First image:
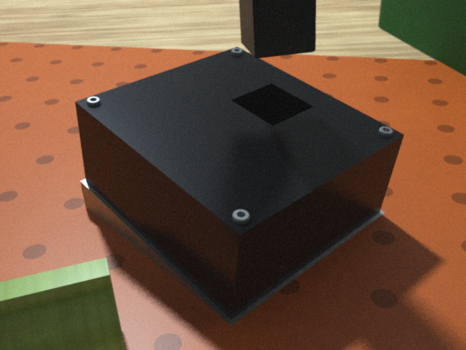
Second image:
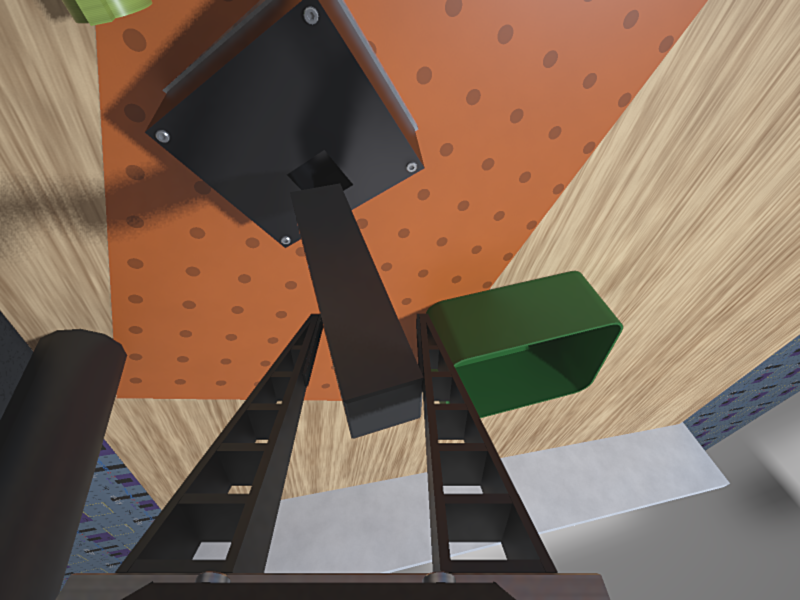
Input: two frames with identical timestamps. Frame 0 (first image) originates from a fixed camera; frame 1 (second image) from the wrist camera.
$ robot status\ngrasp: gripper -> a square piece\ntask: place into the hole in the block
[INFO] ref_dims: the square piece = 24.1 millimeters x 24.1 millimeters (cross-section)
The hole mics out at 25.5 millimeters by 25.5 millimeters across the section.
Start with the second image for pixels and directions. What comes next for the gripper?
Tilt the square piece's back end 11° left and 7° to the far side, pivoting on its tip. Turn it 31° counterclockwise, as seen from its back end. Move the square piece 0.5 mm right and 1.0 mm to the far side. Then push it straight in.
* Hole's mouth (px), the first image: (272, 103)
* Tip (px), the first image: (276, 48)
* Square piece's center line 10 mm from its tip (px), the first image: (276, 23)
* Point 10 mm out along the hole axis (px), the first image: (274, 82)
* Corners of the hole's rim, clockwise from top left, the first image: (230, 100), (271, 83), (313, 106), (273, 125)
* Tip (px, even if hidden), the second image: (318, 208)
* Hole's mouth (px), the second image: (320, 179)
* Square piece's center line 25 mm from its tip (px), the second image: (328, 237)
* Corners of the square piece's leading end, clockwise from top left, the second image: (291, 192), (338, 184), (343, 222), (300, 231)
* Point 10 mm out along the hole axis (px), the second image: (320, 191)
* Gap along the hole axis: 25.8 mm
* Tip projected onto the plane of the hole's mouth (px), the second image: (319, 178)
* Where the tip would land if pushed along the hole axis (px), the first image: (270, 103)

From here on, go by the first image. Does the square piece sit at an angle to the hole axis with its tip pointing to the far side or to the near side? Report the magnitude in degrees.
10° to the near side

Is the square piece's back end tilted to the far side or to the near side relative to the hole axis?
Far side
